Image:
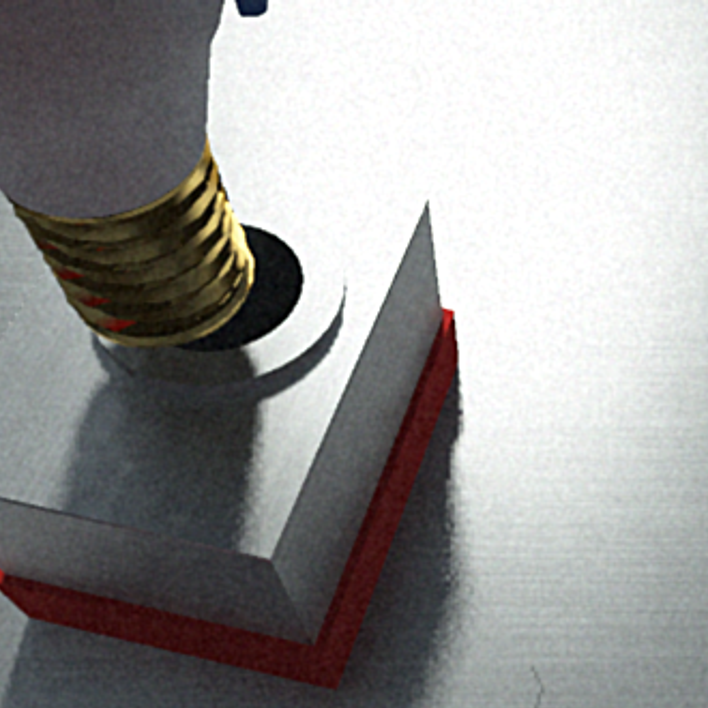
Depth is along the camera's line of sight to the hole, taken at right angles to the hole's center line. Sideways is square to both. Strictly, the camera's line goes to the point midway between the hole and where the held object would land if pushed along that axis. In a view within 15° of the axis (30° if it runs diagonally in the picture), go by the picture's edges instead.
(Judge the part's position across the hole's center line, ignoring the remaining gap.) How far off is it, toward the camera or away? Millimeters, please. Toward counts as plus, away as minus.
+5.0 mm
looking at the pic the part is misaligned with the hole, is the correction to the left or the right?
to the right
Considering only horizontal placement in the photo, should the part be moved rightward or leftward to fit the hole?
It should be moved rightward.
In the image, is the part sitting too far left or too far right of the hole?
Left
